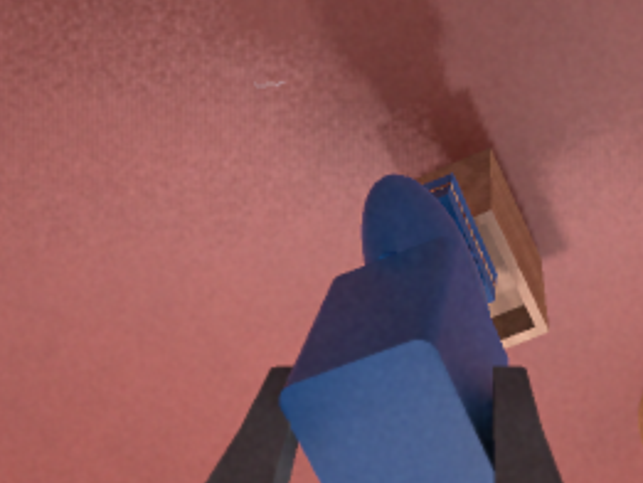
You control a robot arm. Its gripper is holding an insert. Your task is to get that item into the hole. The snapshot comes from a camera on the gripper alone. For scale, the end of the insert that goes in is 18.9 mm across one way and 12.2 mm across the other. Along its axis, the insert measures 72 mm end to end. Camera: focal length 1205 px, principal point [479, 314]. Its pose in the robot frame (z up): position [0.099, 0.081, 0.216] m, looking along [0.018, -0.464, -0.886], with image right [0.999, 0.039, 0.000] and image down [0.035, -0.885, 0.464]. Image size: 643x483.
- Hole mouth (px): [471, 291]
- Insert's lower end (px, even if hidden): [442, 235]
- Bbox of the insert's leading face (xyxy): [388, 174, 494, 293]
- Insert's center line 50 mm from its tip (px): [411, 361]
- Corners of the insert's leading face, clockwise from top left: [388, 199], [453, 174], [494, 270], [432, 293]
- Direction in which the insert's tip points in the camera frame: [0.05, -0.38, 0.92]
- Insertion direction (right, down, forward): [0.00, -0.46, 0.89]
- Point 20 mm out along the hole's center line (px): [471, 348]
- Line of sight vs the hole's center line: 27°
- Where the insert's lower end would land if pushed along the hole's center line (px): [442, 232]

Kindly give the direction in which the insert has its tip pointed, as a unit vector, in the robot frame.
[0.05, -0.09, -0.99]

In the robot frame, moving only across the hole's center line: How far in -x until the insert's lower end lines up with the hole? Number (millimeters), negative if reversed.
-5

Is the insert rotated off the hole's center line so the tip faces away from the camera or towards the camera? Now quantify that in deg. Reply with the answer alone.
Away, 5°

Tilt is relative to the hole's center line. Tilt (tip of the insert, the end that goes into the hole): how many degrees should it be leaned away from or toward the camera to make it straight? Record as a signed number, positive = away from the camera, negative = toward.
-5°

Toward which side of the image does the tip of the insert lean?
Right

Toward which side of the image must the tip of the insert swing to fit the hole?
Left

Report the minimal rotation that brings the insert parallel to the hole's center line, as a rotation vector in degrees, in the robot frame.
[5, 3, 0]

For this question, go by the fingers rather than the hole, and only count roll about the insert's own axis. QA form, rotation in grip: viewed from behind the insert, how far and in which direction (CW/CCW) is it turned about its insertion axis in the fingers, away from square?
23° CCW

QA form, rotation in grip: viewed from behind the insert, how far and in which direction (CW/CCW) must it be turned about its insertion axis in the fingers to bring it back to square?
23° CW

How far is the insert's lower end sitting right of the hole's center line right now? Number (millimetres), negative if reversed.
-5

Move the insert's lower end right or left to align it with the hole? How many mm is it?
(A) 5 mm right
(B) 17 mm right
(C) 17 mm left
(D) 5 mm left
A

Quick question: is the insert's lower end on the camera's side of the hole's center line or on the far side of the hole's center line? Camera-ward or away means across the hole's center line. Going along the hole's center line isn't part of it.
Camera's side
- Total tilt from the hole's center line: 6°
